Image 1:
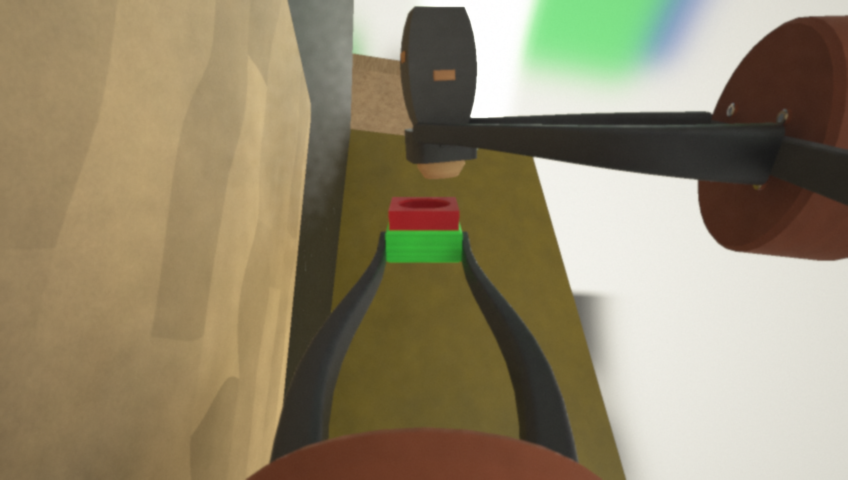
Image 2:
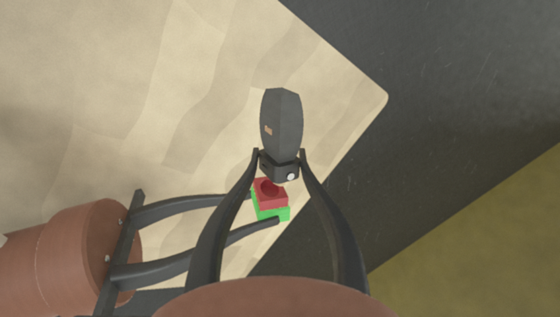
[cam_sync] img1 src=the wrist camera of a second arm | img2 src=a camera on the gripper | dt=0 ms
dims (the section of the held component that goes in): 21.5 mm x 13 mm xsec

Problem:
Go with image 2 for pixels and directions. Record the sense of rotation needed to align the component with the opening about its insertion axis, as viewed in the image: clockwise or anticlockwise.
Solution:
clockwise

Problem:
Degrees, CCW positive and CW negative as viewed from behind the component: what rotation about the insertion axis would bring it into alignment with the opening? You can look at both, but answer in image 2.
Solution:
-14°

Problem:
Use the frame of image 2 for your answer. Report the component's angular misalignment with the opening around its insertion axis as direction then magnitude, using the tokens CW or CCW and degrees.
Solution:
CCW 14

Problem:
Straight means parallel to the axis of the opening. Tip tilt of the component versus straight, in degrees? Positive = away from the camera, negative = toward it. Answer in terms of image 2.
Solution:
-3°

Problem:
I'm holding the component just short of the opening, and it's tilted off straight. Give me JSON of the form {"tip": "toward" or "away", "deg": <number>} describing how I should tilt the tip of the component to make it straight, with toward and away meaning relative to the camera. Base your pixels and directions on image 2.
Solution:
{"tip": "away", "deg": 3}

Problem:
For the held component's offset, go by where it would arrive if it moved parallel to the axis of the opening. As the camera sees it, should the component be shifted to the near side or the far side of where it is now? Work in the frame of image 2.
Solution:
the far side

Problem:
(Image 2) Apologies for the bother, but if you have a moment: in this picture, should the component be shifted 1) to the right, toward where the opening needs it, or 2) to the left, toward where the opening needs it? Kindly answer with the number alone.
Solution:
2

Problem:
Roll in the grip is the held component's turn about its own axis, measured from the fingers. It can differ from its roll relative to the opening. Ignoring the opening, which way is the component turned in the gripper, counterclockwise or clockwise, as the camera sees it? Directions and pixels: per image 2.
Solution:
It's turned counterclockwise in the gripper.
